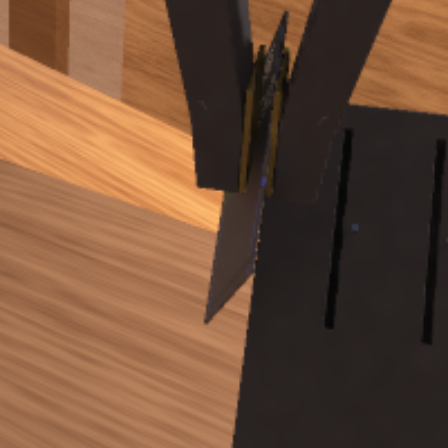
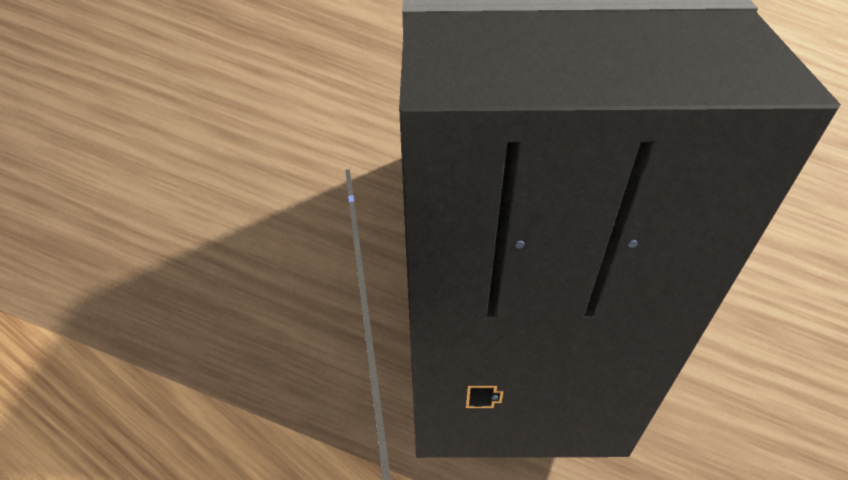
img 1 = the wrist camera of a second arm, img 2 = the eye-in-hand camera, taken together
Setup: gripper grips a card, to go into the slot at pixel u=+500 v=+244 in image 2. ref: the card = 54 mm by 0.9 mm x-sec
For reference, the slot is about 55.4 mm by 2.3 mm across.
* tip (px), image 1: (220, 225)
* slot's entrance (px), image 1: (339, 225)
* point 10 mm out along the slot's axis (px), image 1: (340, 219)
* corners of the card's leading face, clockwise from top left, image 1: (231, 138), (234, 139), (207, 319), (204, 318)
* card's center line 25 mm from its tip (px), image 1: (231, 205)
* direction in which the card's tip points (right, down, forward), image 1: [-0.03, 0.36, 0.93]
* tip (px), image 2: (358, 265)
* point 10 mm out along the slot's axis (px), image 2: (505, 278)
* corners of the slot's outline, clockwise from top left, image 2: (507, 143), (519, 143), (495, 317), (486, 317)
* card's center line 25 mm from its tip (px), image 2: (369, 354)
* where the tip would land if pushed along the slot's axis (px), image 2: (359, 259)
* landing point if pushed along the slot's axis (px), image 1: (220, 227)
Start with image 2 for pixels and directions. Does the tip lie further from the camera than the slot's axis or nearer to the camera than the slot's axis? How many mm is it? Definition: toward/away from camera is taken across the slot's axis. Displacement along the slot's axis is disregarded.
5.0 mm further
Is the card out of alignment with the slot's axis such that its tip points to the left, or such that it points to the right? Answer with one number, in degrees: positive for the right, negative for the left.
-10
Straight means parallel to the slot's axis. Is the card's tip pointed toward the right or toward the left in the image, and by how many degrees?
Toward the left, 10°
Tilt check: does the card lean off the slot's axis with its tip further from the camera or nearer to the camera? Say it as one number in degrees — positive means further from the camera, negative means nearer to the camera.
4
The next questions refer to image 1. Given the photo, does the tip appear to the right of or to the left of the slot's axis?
left
